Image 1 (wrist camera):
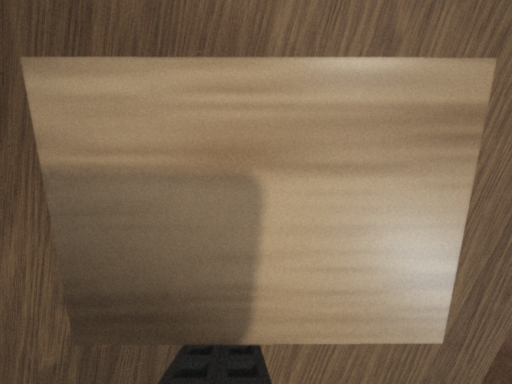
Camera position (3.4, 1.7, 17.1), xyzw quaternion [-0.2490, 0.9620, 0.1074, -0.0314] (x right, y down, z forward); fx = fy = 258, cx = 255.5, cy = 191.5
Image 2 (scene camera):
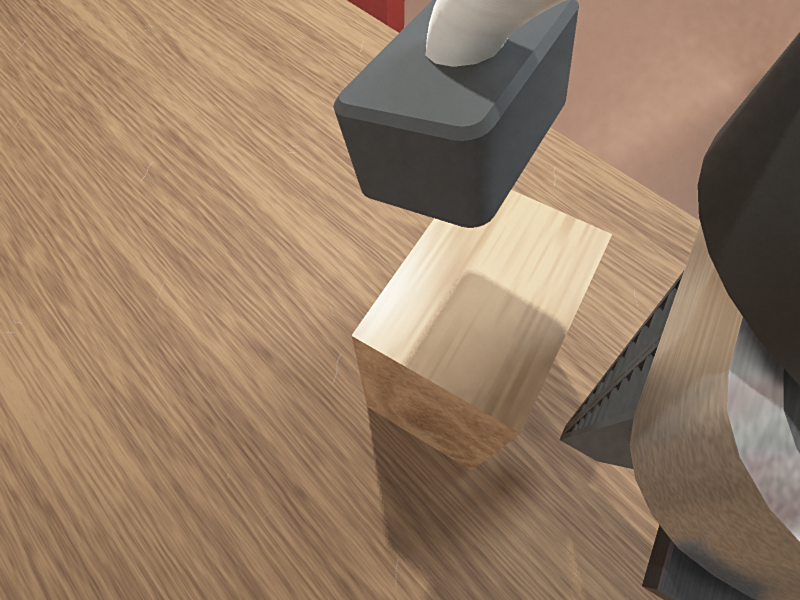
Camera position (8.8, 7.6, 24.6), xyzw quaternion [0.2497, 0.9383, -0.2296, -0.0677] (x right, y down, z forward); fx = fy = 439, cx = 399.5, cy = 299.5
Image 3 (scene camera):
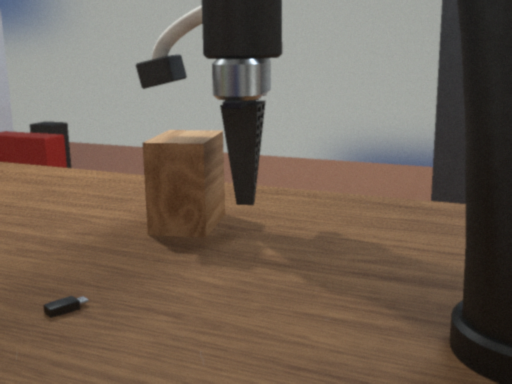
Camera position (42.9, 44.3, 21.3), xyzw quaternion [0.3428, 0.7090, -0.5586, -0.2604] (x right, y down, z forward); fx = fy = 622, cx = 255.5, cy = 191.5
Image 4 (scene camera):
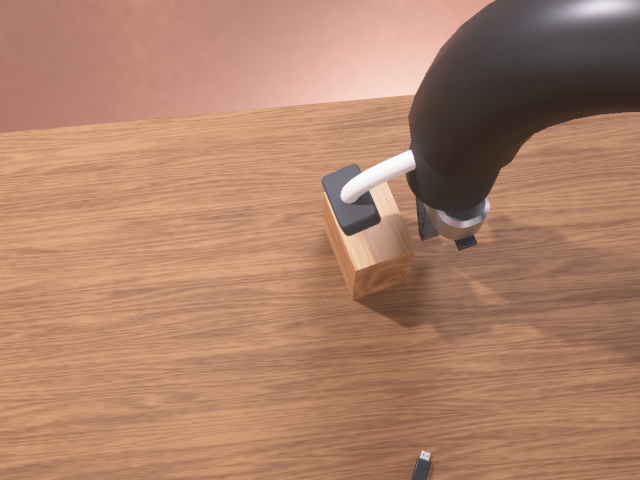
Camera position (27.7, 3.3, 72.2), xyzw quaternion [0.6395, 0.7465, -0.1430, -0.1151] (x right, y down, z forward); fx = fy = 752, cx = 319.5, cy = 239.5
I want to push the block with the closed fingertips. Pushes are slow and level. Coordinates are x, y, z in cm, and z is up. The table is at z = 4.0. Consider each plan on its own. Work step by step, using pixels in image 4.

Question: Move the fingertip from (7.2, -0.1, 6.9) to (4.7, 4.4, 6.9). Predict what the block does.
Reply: Center of mass: (366, 238)
Path: (325, 285) to (378, 266)
Looking along the push, its line passes 2.5 cm right of the center of mass.
Pushing on the right turns it counterclockwise.
Answer: It slides, and turns counterclockwise by about 35° (seen from above).

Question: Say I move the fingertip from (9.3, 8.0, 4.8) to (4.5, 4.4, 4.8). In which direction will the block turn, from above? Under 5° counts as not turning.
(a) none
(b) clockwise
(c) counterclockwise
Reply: Center of mass: (366, 238)
Path: (409, 326) to (377, 272)
The line of the push goes through the center of mass.
That leaves almost no lever to turn it.
Answer: a

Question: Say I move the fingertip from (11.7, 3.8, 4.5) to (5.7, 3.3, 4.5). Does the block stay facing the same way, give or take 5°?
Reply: Center of mass: (366, 238)
Path: (360, 346) to (363, 283)
The line of the push goes through the center of mass.
That leaves almost no lever to turn it.
Answer: Yes.
